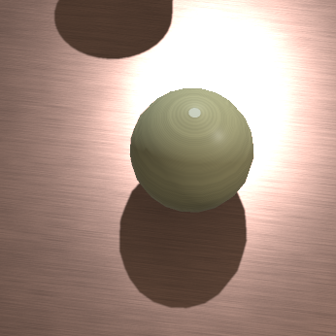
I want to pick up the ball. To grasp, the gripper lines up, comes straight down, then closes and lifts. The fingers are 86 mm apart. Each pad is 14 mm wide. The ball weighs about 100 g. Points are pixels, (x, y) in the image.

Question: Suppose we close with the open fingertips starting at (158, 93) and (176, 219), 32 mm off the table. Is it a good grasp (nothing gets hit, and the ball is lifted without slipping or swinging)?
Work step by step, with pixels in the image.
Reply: Way in: clear.
The fingers overlap it by 36 mm from their tips.
Width at the pads: 67 mm
Once gripped, the pads press on it about 10° from head-on.
Weight: about 100 g
Center of mass: (191, 150), 14 mm horizontally from the middle of where it's gripped
The pads can hold that.
Answer: Yes
